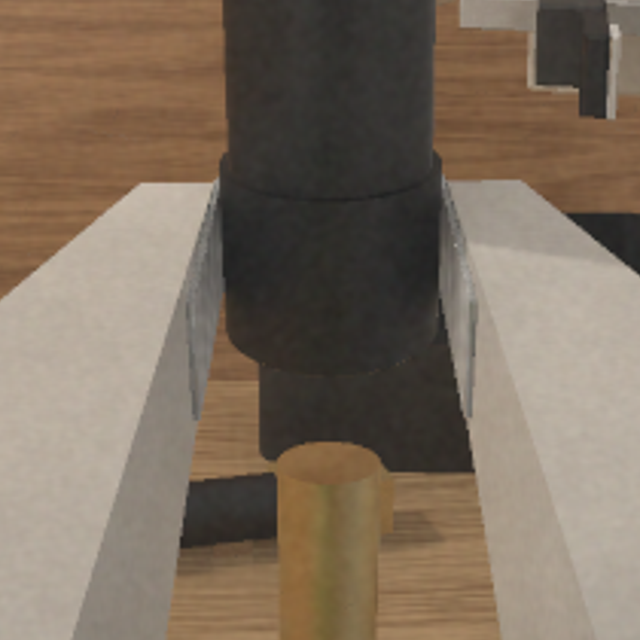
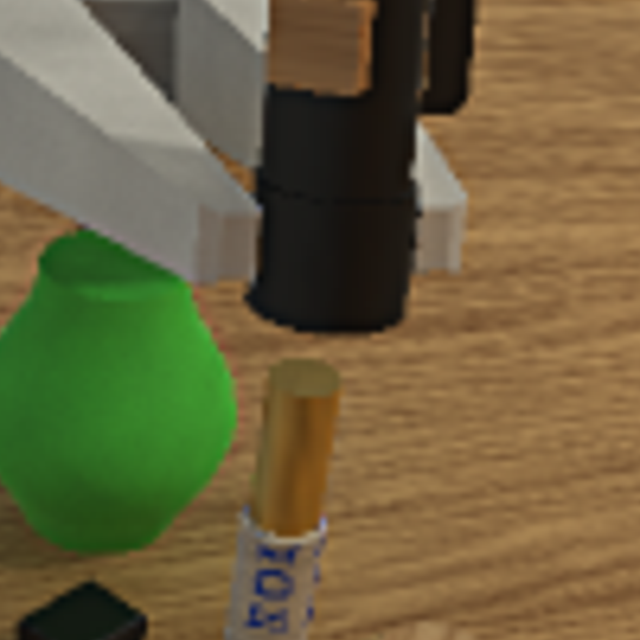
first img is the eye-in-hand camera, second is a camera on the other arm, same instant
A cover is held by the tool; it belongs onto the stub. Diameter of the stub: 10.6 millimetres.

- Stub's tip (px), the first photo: x=328, y=462
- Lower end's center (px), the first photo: x=331, y=326
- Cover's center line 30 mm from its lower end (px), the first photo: x=329, y=40
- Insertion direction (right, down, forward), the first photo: [0.00, 0.99, 0.15]
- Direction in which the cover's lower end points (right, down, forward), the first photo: [0.01, 0.95, 0.30]
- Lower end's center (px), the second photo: x=325, y=306
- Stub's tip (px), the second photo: x=305, y=377
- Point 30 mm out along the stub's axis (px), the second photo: x=332, y=184
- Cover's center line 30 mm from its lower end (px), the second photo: x=342, y=89
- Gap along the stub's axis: 14 mm
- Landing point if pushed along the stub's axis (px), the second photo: x=312, y=392
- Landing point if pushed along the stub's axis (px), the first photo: x=331, y=447
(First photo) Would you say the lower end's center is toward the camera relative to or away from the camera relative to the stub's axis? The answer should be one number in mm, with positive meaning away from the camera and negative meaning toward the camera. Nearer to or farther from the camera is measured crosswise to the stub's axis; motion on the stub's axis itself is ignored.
+4
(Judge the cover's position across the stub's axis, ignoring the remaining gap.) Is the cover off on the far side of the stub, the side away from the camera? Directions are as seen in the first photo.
Yes
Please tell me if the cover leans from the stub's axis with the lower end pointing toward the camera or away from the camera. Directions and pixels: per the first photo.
Away
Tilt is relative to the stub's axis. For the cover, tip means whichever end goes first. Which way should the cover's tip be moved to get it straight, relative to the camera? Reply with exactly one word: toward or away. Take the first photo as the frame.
toward
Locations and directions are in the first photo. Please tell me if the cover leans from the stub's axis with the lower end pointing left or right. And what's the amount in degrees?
Right, 1 degree
